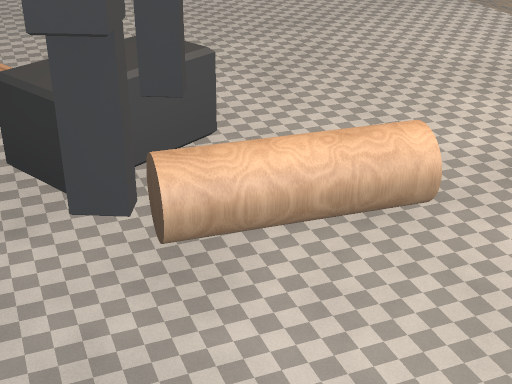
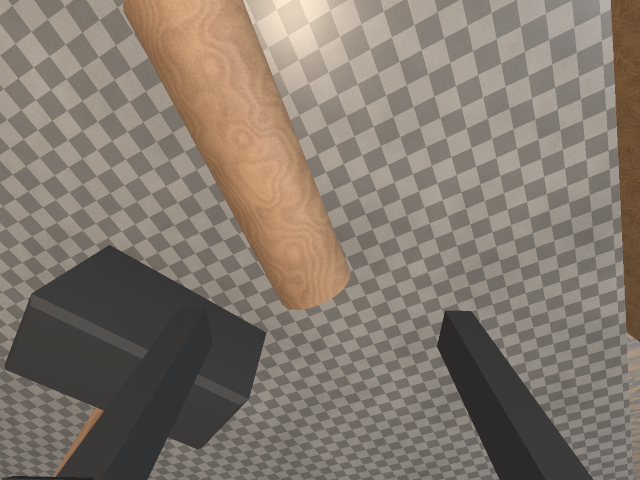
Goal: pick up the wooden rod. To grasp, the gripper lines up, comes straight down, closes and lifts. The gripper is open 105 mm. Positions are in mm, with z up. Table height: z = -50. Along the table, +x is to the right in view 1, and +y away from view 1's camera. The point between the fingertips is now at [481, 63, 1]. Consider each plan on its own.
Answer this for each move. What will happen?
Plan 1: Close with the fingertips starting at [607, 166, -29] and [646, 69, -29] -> The fingers miss it, and close on air.
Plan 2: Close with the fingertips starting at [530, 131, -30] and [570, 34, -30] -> It's held firmly, and lifts cleanly.
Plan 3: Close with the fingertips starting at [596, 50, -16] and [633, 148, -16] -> It slips out as the fingers close.
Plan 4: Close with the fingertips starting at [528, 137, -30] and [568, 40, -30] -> It's held firmly, and lifts cleanly.
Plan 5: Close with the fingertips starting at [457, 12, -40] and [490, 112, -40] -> A finger catches its edge, and pushes it aside.
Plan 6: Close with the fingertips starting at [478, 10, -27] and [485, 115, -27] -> It slips out as the fingers close.
